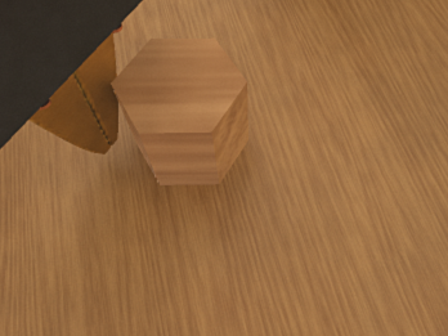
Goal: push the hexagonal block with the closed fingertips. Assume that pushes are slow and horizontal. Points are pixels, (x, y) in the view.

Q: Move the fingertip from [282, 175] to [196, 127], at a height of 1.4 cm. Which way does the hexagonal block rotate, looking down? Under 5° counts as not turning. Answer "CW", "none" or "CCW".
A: none
